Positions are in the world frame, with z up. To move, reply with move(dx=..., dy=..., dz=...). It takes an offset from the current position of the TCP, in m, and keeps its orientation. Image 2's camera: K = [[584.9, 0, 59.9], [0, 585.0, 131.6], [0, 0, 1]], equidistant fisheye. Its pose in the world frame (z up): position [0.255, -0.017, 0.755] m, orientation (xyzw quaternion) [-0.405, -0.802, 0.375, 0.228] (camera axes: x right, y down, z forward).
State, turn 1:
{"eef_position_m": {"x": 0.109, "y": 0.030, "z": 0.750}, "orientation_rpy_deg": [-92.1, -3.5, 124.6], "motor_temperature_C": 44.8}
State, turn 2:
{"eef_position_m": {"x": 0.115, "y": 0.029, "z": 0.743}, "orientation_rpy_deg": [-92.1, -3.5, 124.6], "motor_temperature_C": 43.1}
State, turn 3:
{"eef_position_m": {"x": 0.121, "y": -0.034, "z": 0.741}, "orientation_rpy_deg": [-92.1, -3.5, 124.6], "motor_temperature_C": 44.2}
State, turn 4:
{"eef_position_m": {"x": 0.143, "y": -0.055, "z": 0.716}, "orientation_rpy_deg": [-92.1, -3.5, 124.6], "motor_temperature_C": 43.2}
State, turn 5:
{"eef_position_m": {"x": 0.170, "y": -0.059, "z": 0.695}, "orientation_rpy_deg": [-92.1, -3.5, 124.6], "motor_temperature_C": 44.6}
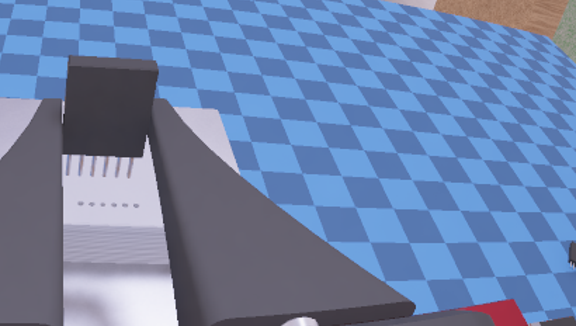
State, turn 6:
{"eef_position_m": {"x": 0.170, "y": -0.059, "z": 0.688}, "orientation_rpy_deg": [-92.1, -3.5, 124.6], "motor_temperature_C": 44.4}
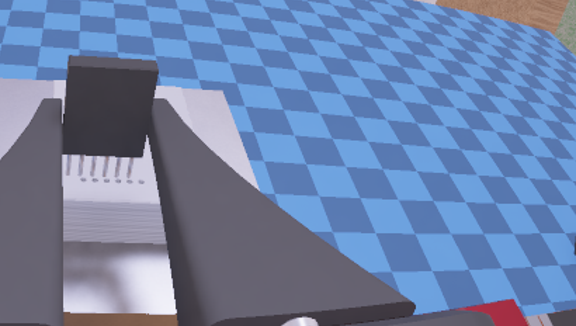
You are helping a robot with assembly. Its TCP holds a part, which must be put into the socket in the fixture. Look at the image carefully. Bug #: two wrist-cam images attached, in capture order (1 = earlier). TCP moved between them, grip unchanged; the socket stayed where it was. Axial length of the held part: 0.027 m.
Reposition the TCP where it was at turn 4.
move(dx=-0.027, dy=0.004, dz=0.028)
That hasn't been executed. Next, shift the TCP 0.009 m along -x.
move(dx=-0.009, dy=0.000, dz=0.000)
